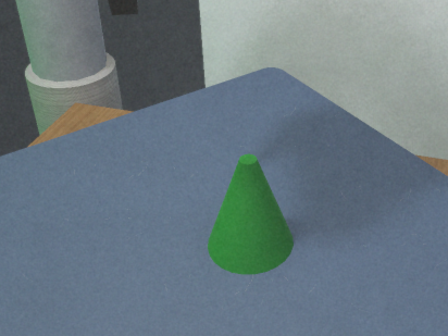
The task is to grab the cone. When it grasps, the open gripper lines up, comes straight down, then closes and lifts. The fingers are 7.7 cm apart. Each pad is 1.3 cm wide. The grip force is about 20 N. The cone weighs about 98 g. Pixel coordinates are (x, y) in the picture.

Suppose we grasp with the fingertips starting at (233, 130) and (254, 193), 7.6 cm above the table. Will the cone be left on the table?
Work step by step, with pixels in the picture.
Way in: clear.
The fingers overlap it by 0.4 cm from their tips.
Width at the pads: 1.4 cm
Once gripped, the pads press on it about 20° from head-on.
Weight: about 98 g
Center of mass: (250, 219), 0.1 cm horizontally from the middle of where it's gripped
The pads can hold that.
Answer: No
